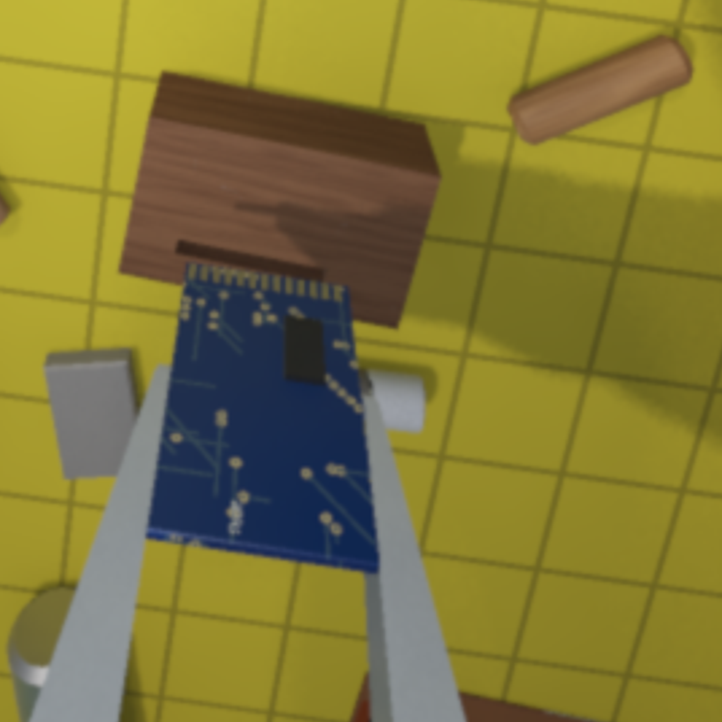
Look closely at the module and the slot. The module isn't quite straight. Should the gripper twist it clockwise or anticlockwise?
clockwise
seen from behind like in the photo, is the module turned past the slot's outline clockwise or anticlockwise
anticlockwise
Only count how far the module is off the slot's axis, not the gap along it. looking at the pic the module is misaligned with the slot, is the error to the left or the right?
to the right
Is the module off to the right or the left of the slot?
It's off to the right.
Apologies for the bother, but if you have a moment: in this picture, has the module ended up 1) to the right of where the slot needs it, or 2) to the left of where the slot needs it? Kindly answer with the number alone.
1
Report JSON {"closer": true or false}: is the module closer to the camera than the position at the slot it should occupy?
{"closer": true}
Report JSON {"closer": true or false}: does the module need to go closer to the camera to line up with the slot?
{"closer": false}
